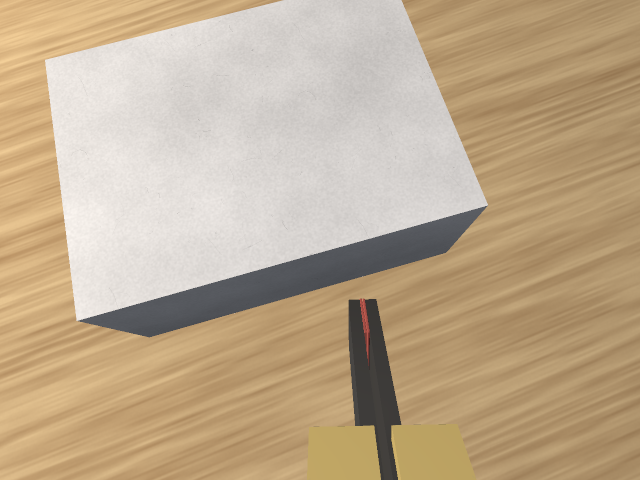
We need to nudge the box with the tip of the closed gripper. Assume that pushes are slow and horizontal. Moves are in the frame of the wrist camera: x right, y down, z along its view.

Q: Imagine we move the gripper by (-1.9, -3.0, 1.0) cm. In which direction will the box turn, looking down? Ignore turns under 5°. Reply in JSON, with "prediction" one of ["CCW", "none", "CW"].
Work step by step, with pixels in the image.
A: The push goes from (362, 322) to (305, 232).
In the image, it goes mostly up.
The center of mass is at (263, 165). Projected to the push's height, it's at (269, 181).
The push's line passes through the center of mass.
Pushing up, through the center of mass, slides it with almost no turn.
Answer: {"prediction": "none"}

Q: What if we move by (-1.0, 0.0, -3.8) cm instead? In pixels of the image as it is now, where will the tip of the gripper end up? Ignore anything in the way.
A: (337, 348)

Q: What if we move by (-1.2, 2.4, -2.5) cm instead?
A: (329, 421)
